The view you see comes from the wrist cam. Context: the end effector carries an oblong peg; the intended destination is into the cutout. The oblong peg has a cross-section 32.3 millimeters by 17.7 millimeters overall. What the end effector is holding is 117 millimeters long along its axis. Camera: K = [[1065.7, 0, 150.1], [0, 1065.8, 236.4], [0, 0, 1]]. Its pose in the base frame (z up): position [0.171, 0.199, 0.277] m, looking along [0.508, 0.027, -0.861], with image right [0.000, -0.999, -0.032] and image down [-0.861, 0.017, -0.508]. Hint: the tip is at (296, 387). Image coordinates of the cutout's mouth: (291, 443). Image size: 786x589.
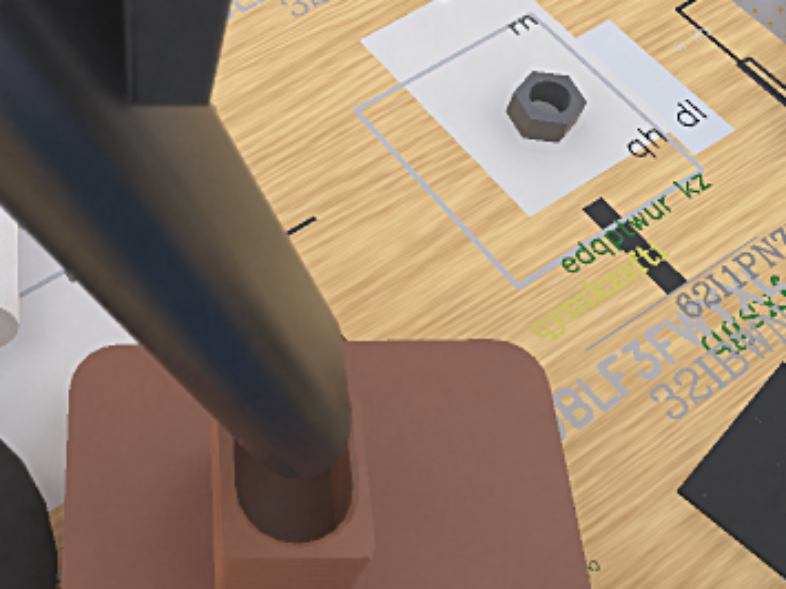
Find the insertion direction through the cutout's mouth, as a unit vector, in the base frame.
[0.00, 0.00, -1.00]

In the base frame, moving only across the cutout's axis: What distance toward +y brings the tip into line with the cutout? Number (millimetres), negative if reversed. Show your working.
Move to the right ≈ 1.4 mm, along [-0.28, -0.96, 0.00]
Move further from the camera ≈ -4.0 mm, along [0.96, -0.28, 0.00]
y: 1.4 × -0.96 + -4.0 × -0.28 = -0.2 mm
Answer: -0.2

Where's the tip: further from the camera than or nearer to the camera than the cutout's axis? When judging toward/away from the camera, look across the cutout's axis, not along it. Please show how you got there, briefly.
Tip at (296, 387), cutout at (291, 443)
Gap along the axis ≈ 16.4 mm
Pushed straight in, it lands at (288, 421)
Its miss has a component of 20.7 px further from the camera
Scale that way ≈ 5.16 px/mm
Offset = 20.7 / 5.16 = 4.0 mm
Answer: Further

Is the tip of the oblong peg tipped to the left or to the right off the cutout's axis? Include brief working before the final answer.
Tip at (296, 387)
50 mm back along its center line: (199, 259)
If it were straight, that would be at (329, 238)
The difference has a component of 121.6 px to the left
At about 7.63 px/mm, that's 121.6 / 7.63 = 15.9 mm
Its upper end leans asin(15.9 / 50) = 19° that way, so its tip points to the right
Answer: Right

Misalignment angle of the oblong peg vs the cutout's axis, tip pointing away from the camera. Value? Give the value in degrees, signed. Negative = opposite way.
7

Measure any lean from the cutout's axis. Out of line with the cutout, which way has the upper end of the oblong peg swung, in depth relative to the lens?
Toward the lens

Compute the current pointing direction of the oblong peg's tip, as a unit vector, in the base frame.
[0.02, -0.34, -0.94]
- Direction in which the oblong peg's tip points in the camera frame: [0.37, 0.45, 0.81]
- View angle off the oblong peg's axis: 25°
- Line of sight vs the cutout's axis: 20°
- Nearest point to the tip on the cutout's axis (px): (299, 410)
